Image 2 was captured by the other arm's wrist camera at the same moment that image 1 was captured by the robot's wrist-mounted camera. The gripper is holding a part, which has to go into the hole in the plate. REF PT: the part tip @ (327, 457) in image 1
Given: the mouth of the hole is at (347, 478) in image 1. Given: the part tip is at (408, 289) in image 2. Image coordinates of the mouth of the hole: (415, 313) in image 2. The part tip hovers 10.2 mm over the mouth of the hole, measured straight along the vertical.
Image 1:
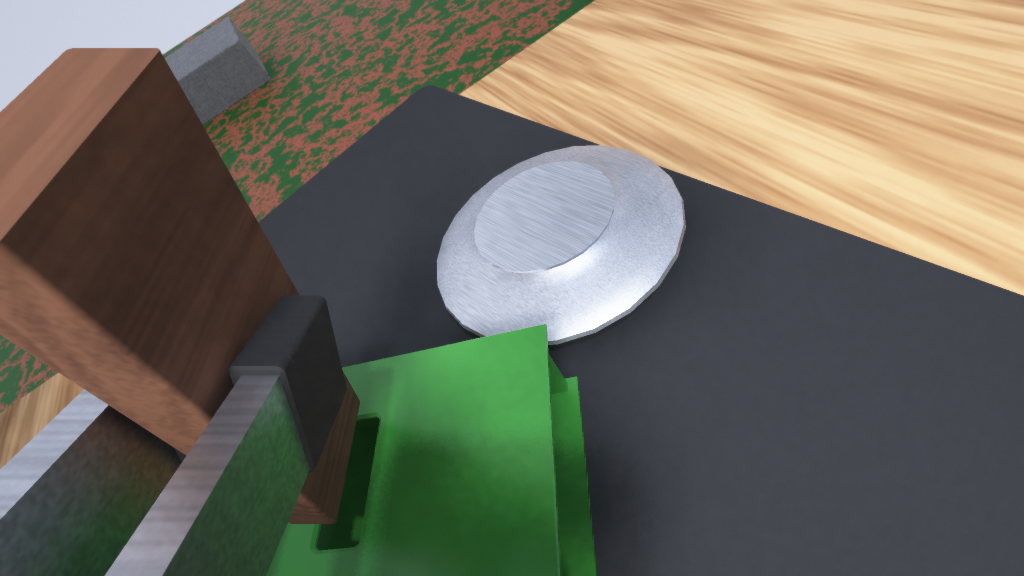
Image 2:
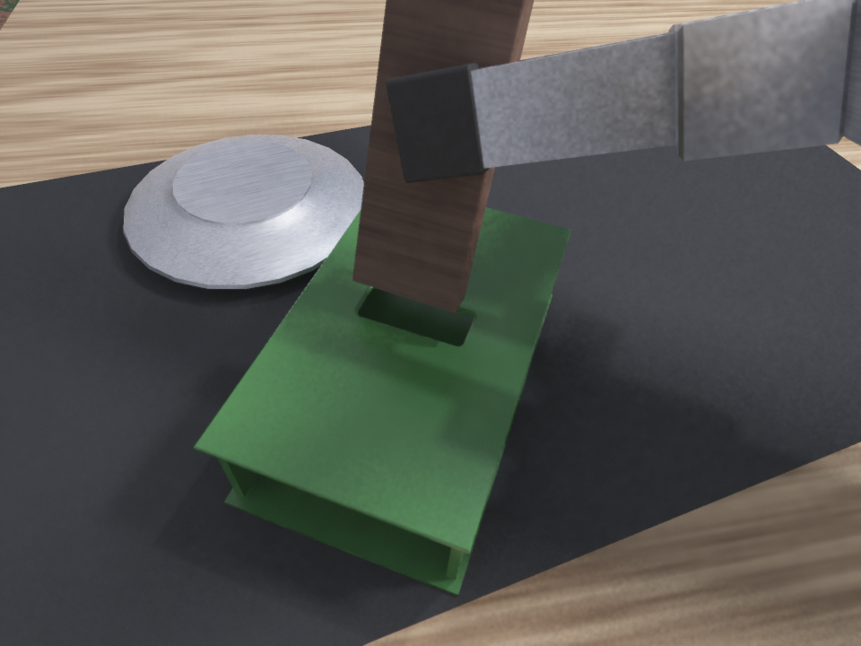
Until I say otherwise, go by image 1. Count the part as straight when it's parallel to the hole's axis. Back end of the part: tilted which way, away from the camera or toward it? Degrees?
Toward the camera, 19.3°
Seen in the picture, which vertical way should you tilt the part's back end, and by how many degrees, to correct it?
Down, 8.3°
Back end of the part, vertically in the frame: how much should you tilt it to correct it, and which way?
8.3°, down
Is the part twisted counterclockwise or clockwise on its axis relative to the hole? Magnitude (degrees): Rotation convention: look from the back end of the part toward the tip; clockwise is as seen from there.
clockwise, 0.5 deg
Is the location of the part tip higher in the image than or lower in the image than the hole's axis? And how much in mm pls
higher, 2.4 mm
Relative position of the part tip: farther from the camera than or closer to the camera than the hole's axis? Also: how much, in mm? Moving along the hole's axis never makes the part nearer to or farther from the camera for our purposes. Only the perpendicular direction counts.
farther, 0.9 mm
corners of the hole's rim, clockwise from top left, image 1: (339, 421), (378, 414), (356, 546), (311, 550)
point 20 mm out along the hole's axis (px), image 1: (300, 454)
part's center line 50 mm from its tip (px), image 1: (250, 369)
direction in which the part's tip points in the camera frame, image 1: [0.00, 0.60, 0.80]
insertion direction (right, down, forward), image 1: [0.36, 0.57, 0.74]
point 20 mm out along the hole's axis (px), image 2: (417, 269)
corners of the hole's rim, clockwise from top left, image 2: (373, 283), (475, 314), (461, 346), (355, 313)
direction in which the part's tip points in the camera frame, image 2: [-0.17, 0.85, 0.50]
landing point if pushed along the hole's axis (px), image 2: (408, 310)
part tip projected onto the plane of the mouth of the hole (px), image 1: (350, 468)
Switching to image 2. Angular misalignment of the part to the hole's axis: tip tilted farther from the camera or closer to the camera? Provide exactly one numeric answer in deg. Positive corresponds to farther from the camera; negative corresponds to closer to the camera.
-19.5
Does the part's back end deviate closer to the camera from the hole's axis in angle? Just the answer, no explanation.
no
